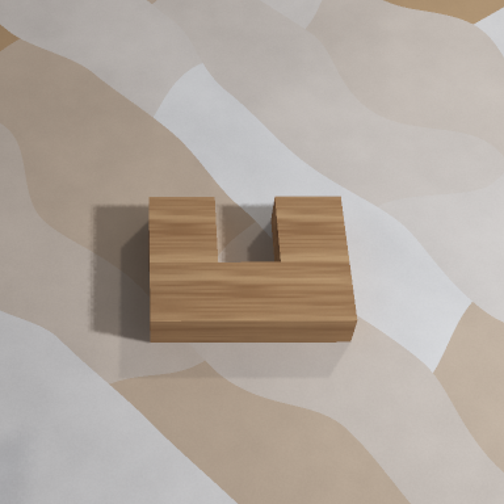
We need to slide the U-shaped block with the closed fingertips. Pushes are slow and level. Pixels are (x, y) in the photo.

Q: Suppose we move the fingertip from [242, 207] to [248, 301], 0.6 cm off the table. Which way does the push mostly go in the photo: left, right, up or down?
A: down

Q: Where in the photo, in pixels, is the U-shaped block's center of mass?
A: [247, 273]

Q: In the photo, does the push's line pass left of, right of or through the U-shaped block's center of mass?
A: Through it

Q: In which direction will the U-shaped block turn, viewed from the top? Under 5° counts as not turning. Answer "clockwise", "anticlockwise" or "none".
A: none
